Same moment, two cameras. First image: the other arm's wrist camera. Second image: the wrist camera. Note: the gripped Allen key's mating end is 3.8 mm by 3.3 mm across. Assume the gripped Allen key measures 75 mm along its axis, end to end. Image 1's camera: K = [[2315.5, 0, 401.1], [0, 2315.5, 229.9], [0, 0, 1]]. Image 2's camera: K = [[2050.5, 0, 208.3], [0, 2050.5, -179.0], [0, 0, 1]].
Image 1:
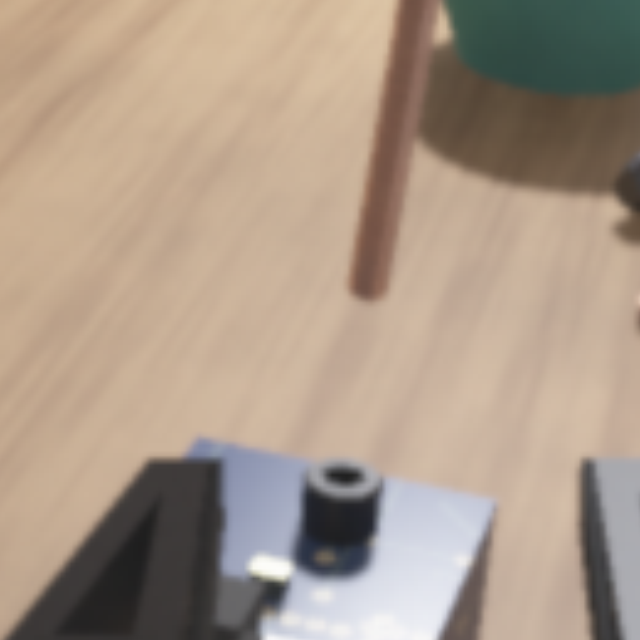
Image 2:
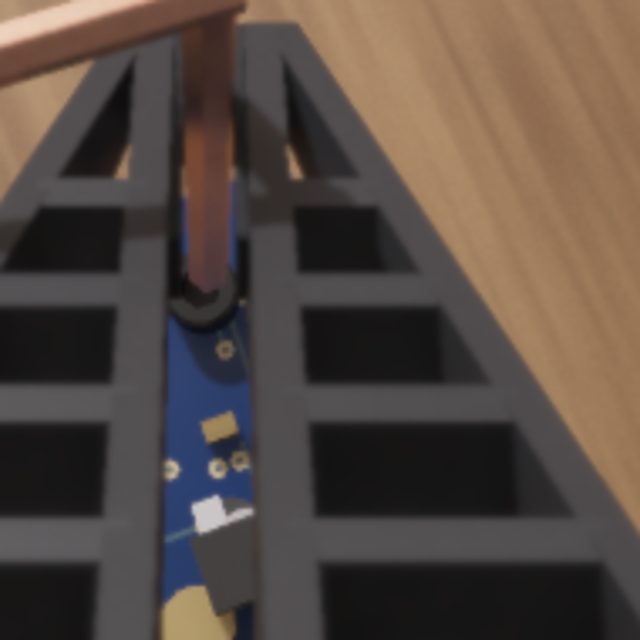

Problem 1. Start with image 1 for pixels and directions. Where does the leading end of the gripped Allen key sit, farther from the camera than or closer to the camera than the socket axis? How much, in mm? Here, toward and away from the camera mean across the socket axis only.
3.5 mm closer

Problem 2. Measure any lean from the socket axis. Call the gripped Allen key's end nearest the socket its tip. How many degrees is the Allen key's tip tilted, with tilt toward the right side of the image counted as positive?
-4°

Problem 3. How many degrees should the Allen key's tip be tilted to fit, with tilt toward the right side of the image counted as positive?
4°
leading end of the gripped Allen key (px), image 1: (366, 293)
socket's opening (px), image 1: (343, 476)
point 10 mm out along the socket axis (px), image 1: (352, 383)
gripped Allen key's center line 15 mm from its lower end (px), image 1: (393, 141)
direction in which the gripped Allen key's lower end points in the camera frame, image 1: [-0.17, 0.90, 0.41]
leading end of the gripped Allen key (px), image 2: (208, 273)
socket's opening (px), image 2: (200, 287)
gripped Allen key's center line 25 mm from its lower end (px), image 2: (208, 202)
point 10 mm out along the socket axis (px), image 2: (193, 268)
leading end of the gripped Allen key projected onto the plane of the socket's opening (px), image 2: (221, 313)
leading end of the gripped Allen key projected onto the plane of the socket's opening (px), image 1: (346, 495)

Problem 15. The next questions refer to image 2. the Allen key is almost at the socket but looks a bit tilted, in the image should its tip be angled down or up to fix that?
its tip should be angled up.

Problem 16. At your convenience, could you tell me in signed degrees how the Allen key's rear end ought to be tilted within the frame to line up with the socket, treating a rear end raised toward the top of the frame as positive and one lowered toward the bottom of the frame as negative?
-2°

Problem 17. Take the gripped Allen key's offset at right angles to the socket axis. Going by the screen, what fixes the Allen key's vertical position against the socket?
Bring it higher

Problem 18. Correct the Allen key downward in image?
No
